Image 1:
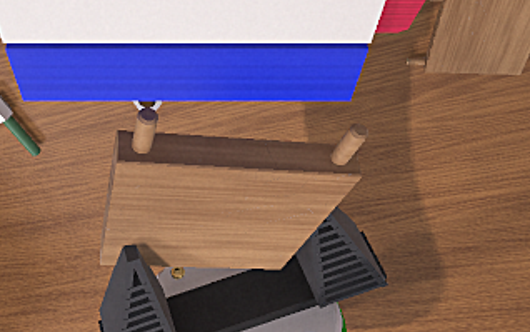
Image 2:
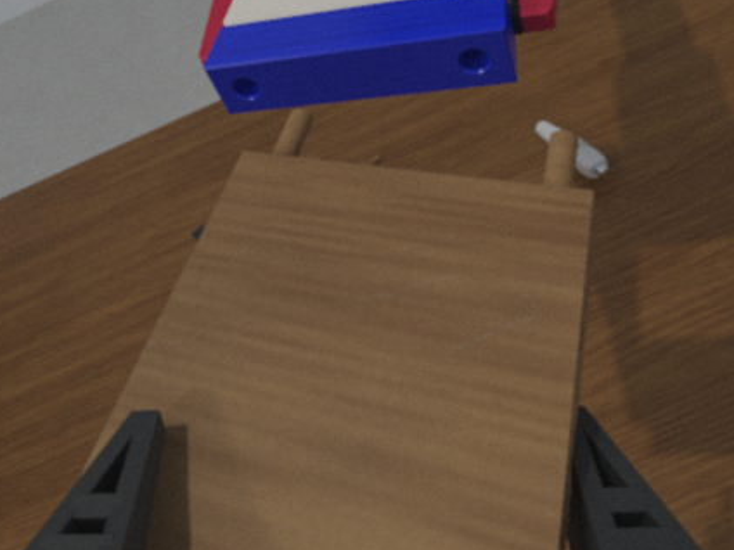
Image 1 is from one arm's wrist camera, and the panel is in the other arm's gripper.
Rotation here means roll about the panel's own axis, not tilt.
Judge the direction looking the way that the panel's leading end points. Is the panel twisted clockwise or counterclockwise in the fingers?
counterclockwise
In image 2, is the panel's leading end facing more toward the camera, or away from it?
away
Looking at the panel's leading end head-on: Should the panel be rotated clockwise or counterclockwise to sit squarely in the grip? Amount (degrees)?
15 deg counterclockwise
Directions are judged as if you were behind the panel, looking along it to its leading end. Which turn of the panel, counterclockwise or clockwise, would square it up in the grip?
clockwise
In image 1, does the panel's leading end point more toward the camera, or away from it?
toward
